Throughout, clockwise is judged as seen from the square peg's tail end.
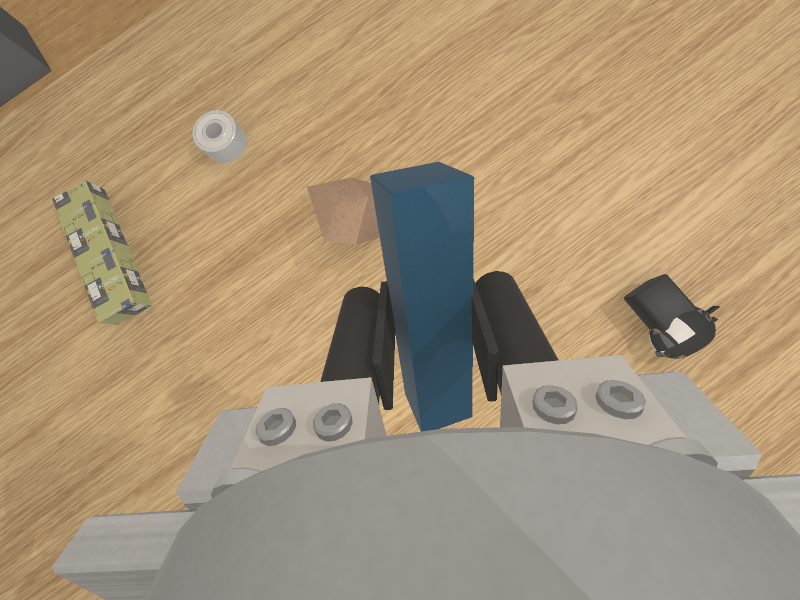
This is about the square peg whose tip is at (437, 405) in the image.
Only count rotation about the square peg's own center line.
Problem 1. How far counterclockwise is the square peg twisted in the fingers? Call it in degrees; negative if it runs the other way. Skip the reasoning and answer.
18
